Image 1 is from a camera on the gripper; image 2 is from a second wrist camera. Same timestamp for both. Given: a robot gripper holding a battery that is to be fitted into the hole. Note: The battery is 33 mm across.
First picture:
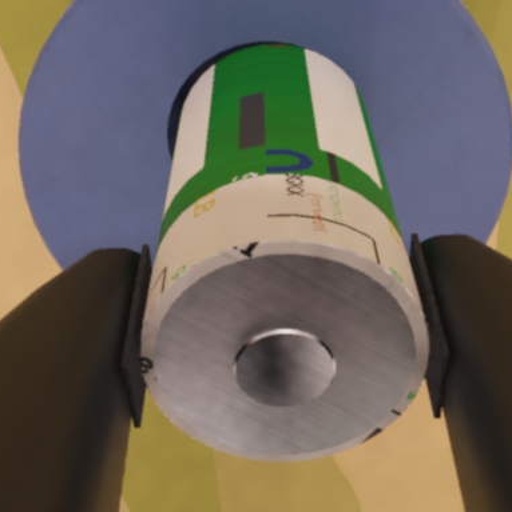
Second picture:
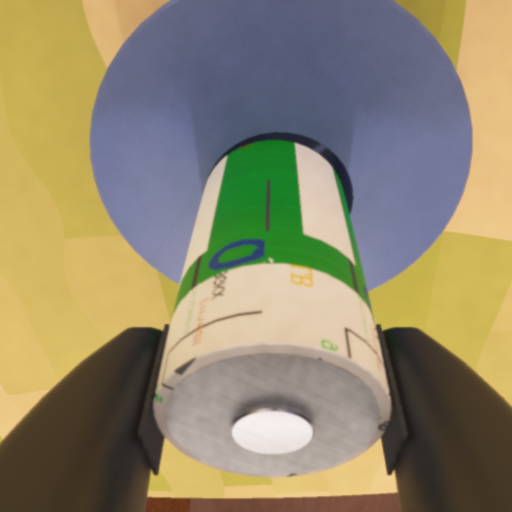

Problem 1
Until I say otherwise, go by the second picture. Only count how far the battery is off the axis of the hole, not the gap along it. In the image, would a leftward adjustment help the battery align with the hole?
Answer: No
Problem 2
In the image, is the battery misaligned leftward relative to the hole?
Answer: Yes
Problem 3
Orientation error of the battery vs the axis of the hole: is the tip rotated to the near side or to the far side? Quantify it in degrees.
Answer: near side, 1°
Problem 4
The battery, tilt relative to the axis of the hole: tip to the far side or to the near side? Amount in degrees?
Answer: near side, 1°
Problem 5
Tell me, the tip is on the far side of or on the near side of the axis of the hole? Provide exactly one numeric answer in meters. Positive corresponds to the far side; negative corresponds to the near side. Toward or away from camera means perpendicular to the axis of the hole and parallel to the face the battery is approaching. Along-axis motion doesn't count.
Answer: +0.0006
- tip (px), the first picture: (273,136)
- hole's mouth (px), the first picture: (266,139)
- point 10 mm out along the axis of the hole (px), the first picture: (267,165)
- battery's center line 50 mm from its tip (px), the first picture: (281,306)
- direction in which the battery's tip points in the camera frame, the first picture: [0.01, -0.57, 0.82]
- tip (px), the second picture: (273,203)
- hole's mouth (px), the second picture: (279,201)
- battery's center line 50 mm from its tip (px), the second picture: (272,365)
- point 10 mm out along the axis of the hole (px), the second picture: (279,222)
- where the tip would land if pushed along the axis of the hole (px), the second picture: (273,203)
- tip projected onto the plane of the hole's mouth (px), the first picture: (273,135)
